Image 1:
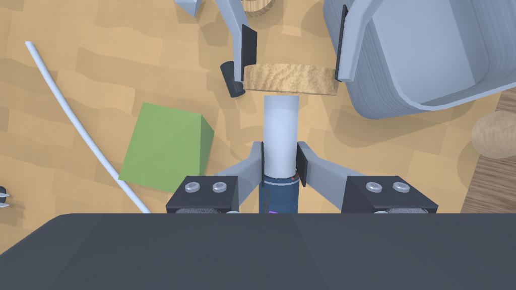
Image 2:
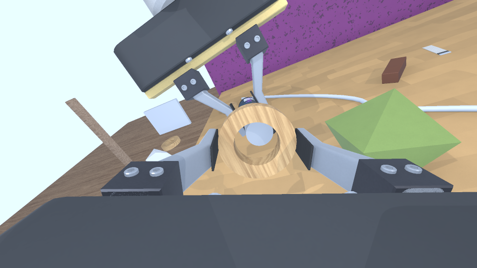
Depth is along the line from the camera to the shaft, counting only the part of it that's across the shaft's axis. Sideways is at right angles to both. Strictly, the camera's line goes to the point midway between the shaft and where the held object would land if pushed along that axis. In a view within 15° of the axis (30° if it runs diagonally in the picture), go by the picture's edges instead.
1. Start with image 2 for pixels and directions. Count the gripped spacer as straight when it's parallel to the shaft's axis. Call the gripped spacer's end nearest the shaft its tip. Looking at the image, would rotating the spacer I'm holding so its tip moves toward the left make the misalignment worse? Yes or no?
No
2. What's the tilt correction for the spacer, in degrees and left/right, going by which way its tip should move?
3° left
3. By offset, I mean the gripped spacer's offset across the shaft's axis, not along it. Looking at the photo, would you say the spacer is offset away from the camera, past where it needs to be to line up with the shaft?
Yes
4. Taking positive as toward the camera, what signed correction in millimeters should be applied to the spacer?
+2.1 mm
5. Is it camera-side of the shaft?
No.
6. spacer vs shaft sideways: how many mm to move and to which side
3.4 mm, right
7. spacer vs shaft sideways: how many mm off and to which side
3.4 mm, left
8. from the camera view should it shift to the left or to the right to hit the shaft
to the right
